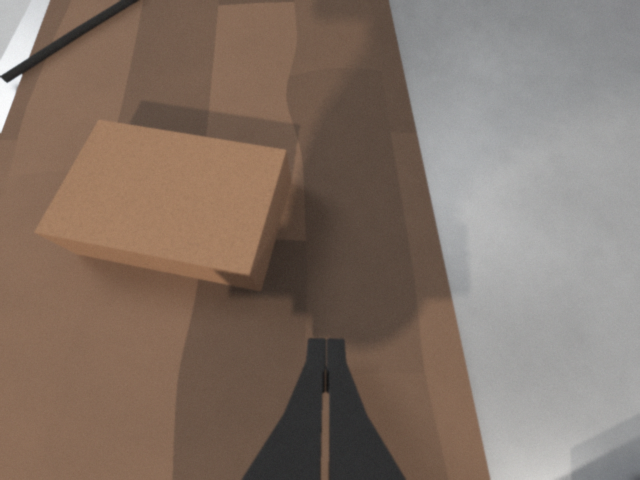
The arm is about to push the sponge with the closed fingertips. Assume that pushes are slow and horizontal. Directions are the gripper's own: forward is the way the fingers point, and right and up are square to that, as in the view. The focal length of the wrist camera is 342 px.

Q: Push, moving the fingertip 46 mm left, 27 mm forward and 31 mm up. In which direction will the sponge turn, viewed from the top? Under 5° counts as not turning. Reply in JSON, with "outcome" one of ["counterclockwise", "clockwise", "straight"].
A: {"outcome": "straight"}
